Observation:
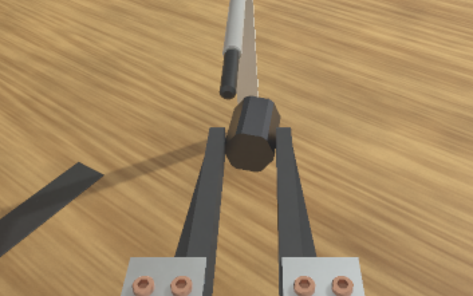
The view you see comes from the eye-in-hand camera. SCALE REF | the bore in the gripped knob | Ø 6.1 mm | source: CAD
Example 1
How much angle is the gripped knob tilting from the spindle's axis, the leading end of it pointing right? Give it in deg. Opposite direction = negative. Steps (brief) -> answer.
Leading end at (257, 114)
10 mm back along its center line: (253, 133)
If it were straight, that would be at (256, 132)
The difference has a component of 3.6 px left
At about 3.11 px/mm, that's 3.6 / 3.11 = 1.2 mm
Its back end leans asin(1.2 / 10) = 7° that way, so its leading end points right
Answer: 7

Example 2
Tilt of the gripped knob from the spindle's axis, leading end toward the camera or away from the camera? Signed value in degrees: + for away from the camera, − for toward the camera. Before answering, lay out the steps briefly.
If it were straight, the gripped knob would be seen about 36° from end-on
It's seen about 38° from end-on
Its back end leans 38 - 36 = 2° away from the camera, so its leading end points toward the camera
Answer: -2

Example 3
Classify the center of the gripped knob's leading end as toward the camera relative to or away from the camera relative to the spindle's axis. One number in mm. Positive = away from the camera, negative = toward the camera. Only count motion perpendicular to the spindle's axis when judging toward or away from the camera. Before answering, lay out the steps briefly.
Leading end at (257, 114), spindle at (227, 94)
Gap along the axis ≈ 3.5 mm
Pushed straight on, it lands at (257, 107)
Its miss has a component of 11.4 px away from the camera
Scale that way ≈ 2.42 px/mm
Offset = 11.4 / 2.42 = 4.7 mm
Answer: 4.7

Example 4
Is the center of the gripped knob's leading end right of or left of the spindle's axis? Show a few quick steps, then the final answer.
Leading end at (257, 114), spindle at (227, 94)
Gap along the axis ≈ 3.5 mm
Pushed straight on, it lands at (257, 107)
Its miss has a component of 30.6 px right
Scale that way ≈ 2.95 px/mm
Offset = 30.6 / 2.95 = 10.4 mm
Answer: right
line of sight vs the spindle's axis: 34°
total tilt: 7°
